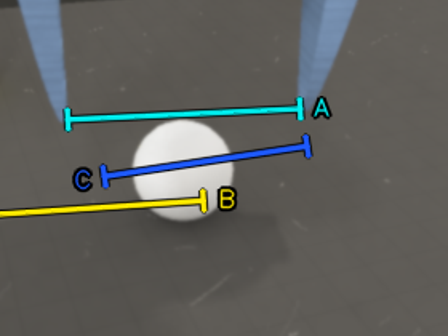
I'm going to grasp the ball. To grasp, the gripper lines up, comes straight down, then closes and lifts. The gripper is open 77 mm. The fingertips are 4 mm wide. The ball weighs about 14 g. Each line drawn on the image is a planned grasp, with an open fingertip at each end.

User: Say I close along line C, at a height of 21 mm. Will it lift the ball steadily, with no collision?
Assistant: Yes
